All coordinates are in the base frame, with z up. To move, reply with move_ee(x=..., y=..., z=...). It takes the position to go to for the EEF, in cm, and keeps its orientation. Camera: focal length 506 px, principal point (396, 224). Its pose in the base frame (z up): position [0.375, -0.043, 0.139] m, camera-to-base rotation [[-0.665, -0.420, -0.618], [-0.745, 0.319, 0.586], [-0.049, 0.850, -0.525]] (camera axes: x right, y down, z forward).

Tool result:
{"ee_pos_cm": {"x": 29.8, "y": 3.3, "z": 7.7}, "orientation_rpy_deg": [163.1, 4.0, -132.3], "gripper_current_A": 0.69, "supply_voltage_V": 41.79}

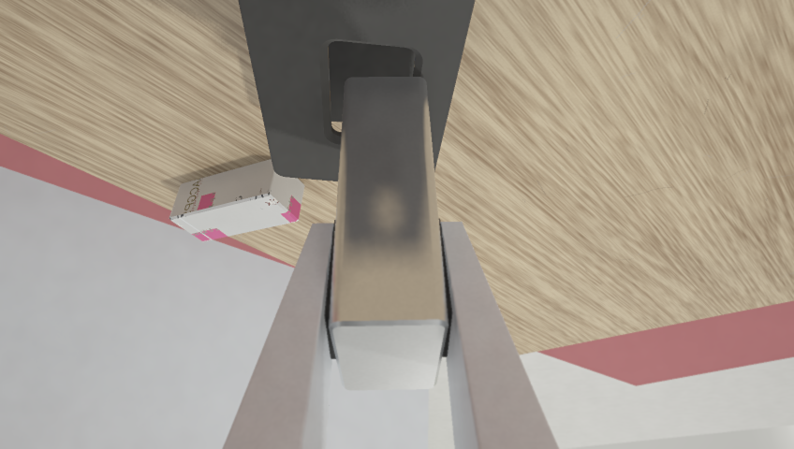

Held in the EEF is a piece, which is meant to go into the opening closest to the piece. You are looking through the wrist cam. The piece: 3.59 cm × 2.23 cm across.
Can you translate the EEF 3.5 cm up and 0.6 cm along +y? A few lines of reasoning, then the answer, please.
Now at {"x": 29.8, "y": 3.3, "z": 7.7}
Move by {"x": 0.0, "y": 0.6, "z": 3.5}
x: 29.8 + 0.0 = 29.8
y: 3.3 + 0.6 = 3.9
z: 7.7 + 3.5 = 11.2
=> move_ee(x=29.8, y=3.9, z=11.2)
